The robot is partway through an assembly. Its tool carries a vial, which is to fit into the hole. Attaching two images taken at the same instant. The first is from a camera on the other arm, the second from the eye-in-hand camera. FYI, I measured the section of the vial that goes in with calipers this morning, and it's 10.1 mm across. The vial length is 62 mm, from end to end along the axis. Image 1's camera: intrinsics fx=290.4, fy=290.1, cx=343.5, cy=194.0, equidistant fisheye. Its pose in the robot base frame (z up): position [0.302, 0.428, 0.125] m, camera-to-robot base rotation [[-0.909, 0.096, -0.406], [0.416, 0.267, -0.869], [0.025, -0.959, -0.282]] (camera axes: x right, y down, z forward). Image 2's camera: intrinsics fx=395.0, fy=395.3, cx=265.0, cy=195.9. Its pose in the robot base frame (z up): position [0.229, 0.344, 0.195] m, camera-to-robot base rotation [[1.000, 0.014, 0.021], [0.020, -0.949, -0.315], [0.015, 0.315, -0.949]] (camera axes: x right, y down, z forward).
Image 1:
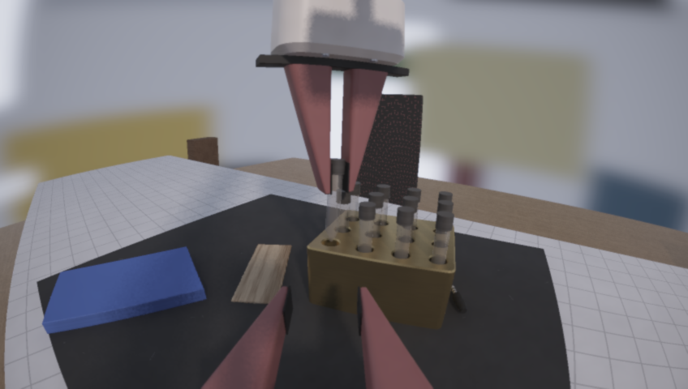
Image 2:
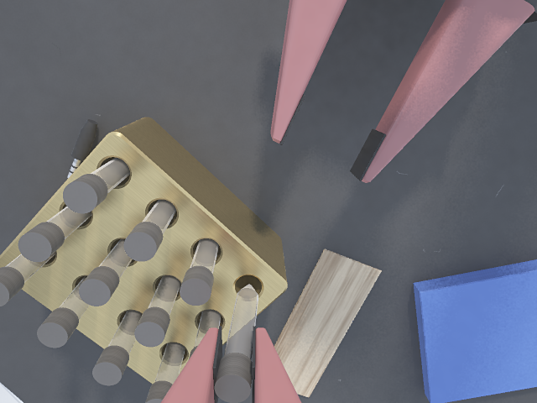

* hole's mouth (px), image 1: (330, 242)
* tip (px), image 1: (331, 240)
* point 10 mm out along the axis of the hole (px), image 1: (330, 230)
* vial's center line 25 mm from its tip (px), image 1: (333, 209)
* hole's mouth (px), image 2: (248, 288)
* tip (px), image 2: (249, 286)
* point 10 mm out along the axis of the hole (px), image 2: (247, 299)
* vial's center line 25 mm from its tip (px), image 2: (243, 319)
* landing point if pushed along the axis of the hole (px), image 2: (249, 283)
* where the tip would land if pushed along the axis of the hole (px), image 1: (331, 243)
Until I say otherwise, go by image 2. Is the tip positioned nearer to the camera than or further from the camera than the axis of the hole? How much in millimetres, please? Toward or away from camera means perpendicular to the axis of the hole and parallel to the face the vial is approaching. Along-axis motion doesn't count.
2 mm nearer
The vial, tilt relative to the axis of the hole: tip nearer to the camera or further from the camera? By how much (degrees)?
1° nearer
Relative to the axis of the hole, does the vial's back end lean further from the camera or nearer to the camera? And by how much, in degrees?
1° further
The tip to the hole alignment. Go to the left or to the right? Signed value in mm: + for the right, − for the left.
0
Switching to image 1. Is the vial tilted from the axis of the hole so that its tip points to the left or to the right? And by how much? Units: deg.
3° left
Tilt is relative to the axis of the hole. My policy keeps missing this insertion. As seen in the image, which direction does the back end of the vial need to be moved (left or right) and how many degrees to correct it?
Left, 3 degrees
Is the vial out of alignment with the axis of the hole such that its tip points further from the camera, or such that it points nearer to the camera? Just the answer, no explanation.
nearer
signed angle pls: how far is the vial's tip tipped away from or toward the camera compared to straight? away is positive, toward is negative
-3°
